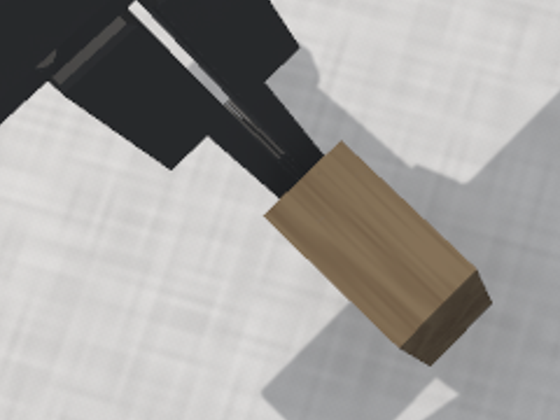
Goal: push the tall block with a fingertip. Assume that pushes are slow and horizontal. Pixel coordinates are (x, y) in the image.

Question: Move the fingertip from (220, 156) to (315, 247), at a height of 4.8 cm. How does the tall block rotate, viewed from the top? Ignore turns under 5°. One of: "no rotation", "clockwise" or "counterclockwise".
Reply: counterclockwise
